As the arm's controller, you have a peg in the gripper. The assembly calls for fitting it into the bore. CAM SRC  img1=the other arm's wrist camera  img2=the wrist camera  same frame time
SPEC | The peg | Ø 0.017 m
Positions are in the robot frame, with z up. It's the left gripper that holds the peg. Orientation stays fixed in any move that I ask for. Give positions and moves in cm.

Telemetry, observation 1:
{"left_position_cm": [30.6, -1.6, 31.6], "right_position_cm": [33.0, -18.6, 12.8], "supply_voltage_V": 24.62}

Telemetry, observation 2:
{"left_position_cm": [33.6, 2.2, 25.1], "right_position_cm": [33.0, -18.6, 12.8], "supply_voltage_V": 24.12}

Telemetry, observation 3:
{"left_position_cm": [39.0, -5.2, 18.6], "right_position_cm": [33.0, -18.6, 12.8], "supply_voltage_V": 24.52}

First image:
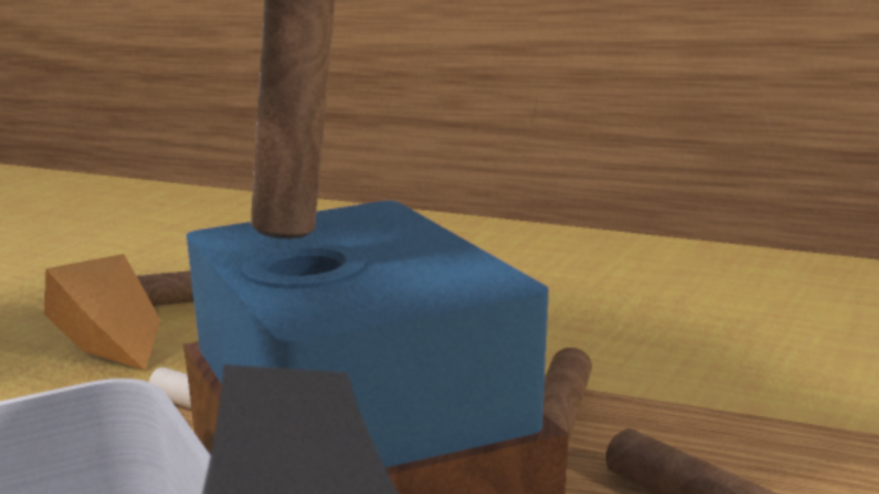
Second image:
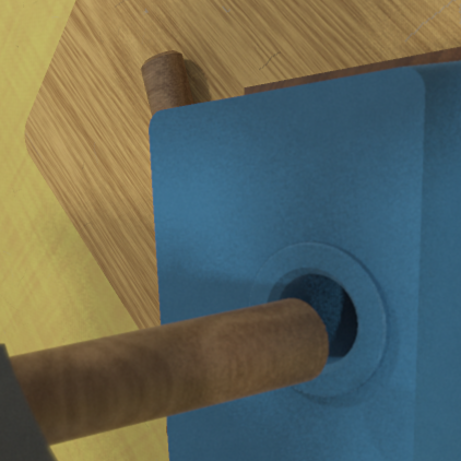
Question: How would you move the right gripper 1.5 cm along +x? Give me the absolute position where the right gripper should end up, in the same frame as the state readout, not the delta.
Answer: [34.5, -18.6, 12.8]

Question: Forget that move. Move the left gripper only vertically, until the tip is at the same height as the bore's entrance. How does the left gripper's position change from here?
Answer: [0.0, 0.0, -0.9]
